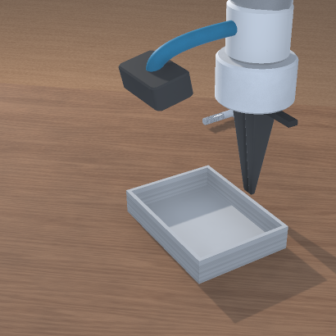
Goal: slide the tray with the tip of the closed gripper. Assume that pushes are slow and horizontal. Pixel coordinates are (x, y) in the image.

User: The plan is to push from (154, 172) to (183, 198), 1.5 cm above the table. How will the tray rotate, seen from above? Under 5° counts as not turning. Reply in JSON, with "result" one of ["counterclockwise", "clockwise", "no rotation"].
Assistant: {"result": "no rotation"}
